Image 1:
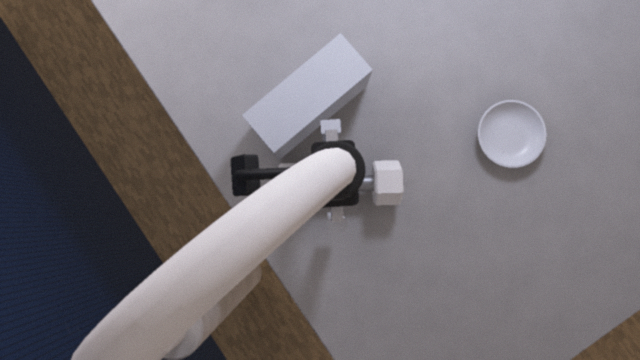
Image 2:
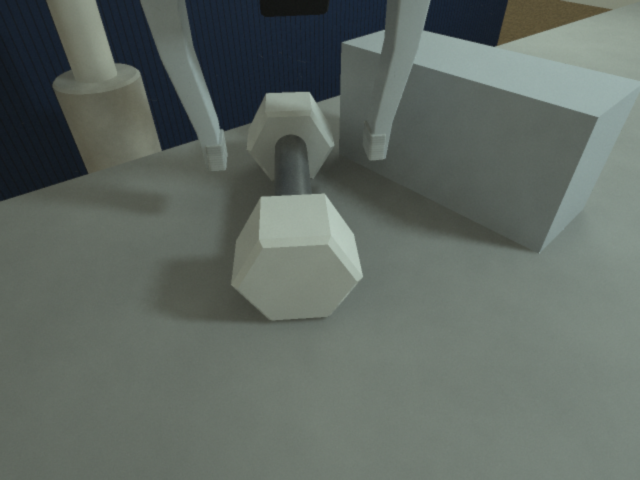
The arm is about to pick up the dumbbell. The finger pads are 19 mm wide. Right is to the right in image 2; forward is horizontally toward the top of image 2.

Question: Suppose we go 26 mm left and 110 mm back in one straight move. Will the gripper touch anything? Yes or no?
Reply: Yes
